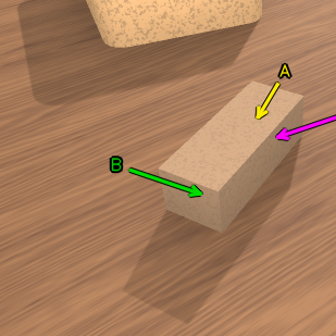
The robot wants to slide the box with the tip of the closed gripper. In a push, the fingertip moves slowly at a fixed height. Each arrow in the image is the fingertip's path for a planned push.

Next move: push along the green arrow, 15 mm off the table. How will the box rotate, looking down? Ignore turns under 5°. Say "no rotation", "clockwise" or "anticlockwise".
anticlockwise
